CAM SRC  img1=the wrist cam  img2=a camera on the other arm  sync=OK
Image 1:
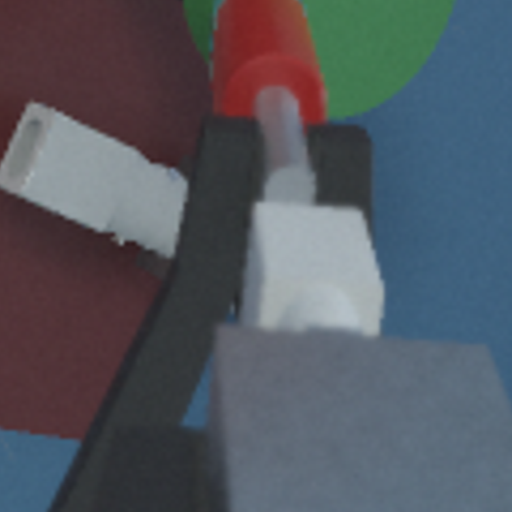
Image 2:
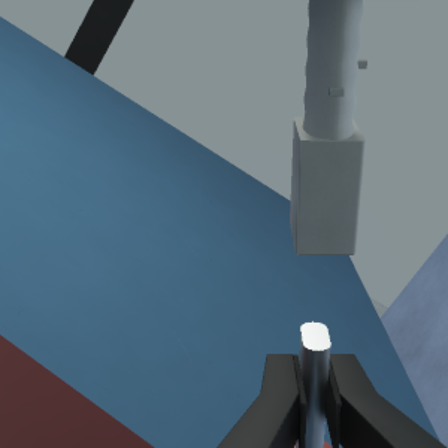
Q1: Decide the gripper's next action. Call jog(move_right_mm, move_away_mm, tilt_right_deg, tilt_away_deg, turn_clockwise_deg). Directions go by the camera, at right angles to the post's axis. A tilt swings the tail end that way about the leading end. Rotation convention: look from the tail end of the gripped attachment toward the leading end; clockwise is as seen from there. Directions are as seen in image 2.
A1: jog(0.0, -0.2, 0, 0, 0)
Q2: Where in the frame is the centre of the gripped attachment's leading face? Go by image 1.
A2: [298, 285]
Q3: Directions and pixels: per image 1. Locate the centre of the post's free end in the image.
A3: [286, 216]
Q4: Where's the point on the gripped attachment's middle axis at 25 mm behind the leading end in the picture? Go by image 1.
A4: [316, 380]
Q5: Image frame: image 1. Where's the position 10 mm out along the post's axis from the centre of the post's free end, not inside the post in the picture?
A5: [291, 246]
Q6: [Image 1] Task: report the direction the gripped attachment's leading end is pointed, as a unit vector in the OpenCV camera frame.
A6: [0.01, -0.39, 0.92]
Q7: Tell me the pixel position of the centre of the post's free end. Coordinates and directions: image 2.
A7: [315, 335]
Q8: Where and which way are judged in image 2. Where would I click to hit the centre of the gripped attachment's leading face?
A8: [321, 237]
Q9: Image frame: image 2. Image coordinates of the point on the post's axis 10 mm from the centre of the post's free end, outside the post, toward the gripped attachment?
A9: [317, 294]
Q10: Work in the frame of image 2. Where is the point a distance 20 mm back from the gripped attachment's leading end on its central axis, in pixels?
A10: [327, 138]
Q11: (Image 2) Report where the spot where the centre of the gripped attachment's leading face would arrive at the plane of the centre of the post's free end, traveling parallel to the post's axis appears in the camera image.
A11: [315, 335]
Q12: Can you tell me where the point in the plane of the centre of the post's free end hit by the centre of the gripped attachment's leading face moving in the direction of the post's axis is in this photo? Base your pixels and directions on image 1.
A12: [287, 215]
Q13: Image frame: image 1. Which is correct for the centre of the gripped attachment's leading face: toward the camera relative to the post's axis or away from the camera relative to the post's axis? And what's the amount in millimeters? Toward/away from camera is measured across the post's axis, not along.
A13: 0.2 mm toward
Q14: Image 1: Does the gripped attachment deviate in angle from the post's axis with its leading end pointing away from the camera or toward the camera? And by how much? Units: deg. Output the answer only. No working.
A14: 0°
